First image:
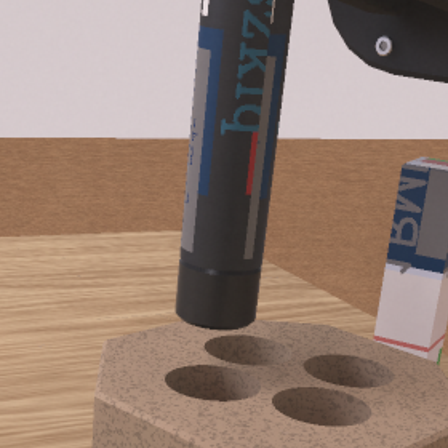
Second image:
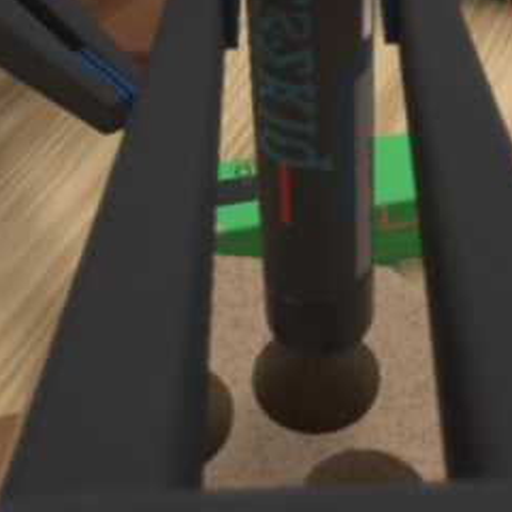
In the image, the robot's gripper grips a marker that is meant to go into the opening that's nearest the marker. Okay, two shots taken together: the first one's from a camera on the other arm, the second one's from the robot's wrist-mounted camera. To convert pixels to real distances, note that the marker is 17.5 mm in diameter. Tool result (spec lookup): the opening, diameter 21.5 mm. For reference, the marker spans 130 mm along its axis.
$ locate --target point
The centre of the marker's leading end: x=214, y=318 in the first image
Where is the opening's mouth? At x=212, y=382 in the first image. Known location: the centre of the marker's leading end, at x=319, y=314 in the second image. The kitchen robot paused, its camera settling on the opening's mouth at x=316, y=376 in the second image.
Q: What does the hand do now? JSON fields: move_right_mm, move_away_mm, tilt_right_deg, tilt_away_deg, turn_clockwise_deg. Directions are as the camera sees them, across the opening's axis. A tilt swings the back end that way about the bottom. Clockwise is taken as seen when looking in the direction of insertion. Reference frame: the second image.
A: {"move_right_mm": -0.8, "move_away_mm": -0.4, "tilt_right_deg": 1, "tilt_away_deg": 0, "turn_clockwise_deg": 0}
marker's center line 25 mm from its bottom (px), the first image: x=227, y=201
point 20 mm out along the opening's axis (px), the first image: x=221, y=295
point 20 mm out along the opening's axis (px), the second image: x=314, y=294
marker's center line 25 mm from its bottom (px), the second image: x=316, y=201
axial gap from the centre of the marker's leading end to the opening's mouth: 1.5 cm
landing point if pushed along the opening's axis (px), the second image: x=320, y=374
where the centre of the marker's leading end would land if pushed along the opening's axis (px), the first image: x=208, y=381

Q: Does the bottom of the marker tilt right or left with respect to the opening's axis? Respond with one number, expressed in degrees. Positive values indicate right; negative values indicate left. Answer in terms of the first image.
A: -1
